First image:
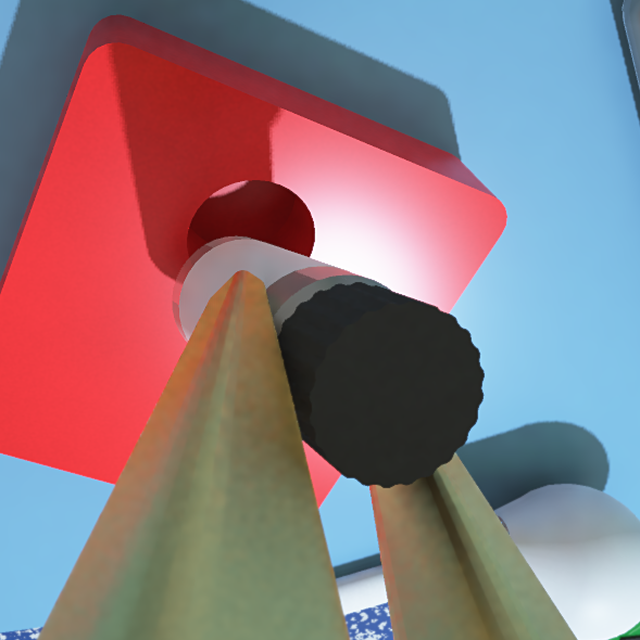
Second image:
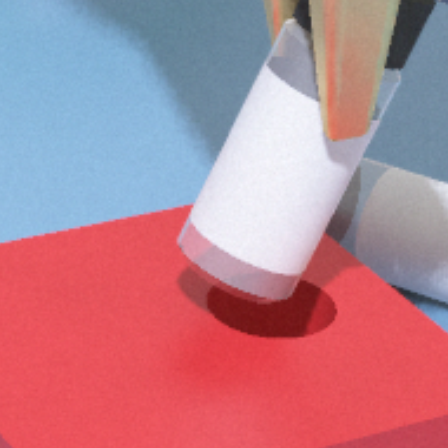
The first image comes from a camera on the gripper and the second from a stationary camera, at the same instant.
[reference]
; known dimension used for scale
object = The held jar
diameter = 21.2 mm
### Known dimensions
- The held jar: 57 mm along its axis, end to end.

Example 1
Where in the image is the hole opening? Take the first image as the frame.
(251, 240)

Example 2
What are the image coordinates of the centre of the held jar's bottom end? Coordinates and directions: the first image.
(229, 296)

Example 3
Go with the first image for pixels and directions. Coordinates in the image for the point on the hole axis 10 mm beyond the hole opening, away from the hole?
(259, 267)

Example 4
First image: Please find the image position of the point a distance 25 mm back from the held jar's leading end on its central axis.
(284, 329)

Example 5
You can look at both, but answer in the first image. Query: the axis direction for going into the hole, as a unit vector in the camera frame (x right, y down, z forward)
[-0.06, -0.50, 0.86]

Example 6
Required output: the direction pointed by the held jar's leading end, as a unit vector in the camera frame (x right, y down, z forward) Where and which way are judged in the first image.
[-0.26, -0.18, 0.95]

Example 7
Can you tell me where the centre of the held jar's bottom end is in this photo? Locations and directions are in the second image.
(230, 275)

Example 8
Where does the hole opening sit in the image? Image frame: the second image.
(271, 305)

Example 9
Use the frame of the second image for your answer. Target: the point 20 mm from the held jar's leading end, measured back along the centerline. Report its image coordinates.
(281, 172)

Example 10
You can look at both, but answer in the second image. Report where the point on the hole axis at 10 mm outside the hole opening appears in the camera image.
(277, 253)

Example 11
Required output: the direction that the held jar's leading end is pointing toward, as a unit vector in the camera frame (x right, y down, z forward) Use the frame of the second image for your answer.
[-0.43, 0.87, 0.24]

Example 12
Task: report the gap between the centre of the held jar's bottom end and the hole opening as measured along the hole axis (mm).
6.9

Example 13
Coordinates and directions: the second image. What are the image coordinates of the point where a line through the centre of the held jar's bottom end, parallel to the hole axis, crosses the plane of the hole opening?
(226, 311)

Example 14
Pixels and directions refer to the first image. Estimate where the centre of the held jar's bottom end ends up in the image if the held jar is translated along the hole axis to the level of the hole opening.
(225, 277)

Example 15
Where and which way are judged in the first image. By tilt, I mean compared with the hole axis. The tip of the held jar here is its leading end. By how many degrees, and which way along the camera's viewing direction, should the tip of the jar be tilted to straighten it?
15° toward the camera

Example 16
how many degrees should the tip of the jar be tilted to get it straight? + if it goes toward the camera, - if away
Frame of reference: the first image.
+15°

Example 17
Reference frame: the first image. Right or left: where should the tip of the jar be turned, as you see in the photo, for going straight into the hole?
right

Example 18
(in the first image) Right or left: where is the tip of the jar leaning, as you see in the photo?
left

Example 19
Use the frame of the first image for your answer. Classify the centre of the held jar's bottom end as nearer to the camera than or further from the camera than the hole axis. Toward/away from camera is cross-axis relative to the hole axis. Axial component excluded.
further
